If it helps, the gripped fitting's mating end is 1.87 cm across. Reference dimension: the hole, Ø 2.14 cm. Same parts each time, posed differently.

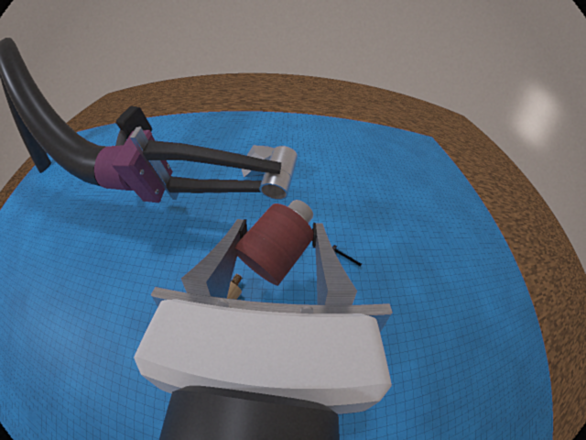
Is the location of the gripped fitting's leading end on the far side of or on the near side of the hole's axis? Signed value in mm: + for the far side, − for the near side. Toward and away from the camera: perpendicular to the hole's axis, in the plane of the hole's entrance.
-18.9

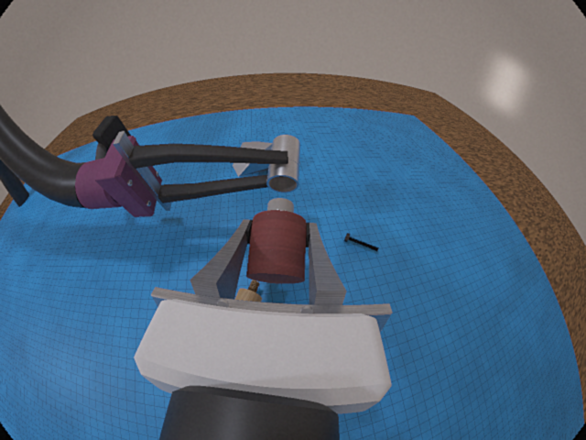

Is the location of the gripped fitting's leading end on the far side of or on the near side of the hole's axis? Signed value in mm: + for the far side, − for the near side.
0.0

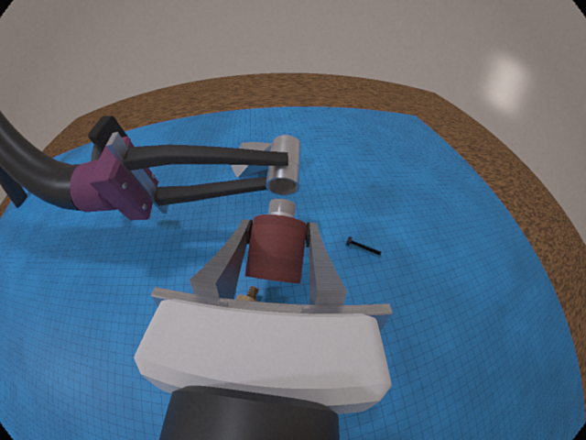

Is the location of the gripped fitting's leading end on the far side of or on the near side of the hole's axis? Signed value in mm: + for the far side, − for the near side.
+2.3

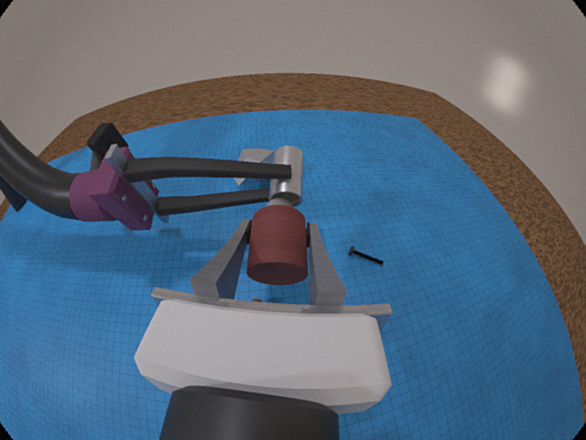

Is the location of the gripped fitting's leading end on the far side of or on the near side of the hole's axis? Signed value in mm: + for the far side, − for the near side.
+5.7

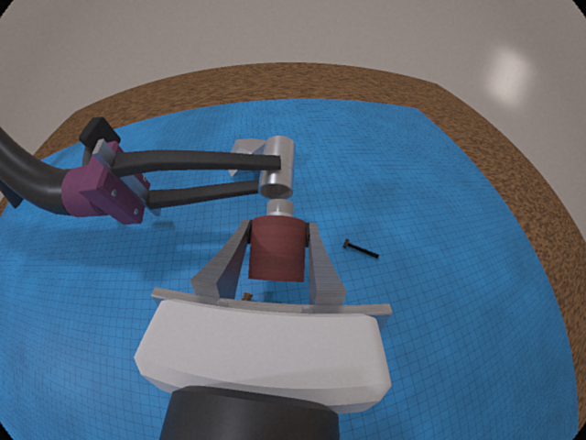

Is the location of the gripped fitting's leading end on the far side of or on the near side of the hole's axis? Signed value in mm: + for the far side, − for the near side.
+6.4

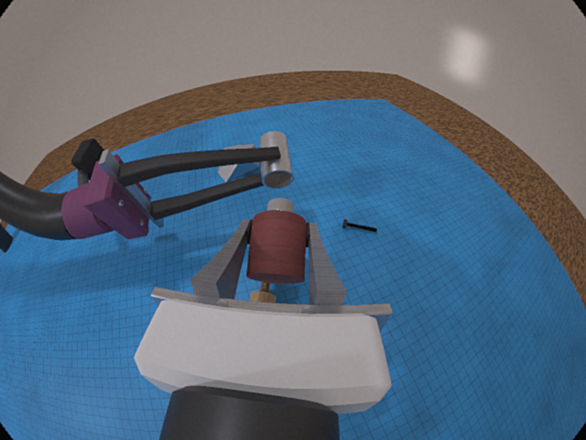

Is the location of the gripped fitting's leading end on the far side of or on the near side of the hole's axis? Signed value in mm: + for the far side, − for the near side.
+2.0
